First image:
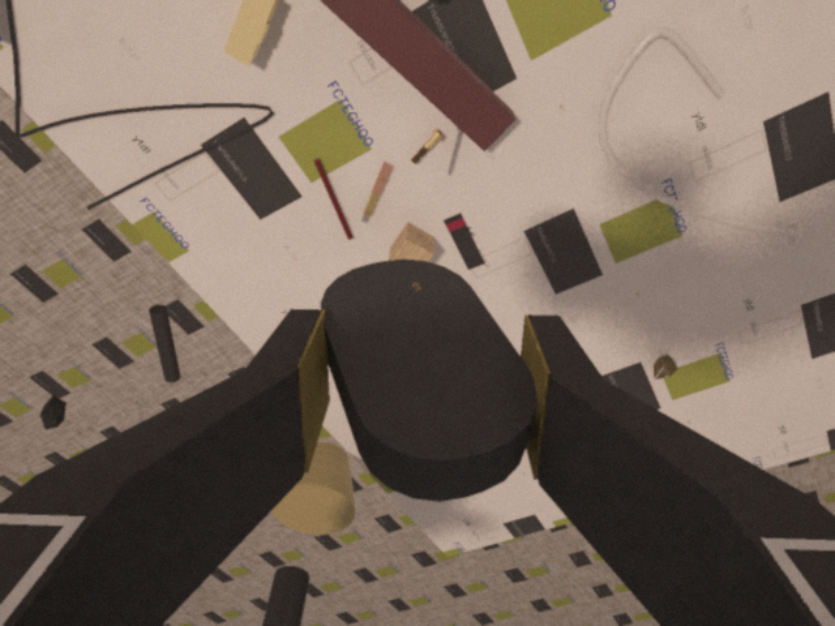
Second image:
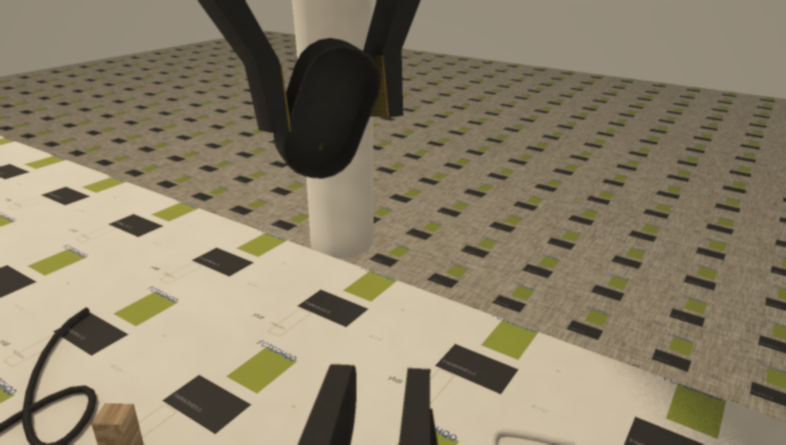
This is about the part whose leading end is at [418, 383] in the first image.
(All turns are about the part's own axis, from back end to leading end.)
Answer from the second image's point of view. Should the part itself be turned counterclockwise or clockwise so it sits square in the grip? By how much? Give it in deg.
Counterclockwise, 22 deg
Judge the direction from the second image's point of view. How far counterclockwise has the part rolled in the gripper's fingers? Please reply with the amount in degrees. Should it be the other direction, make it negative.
-22
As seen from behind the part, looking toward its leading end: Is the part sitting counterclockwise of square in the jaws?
Yes
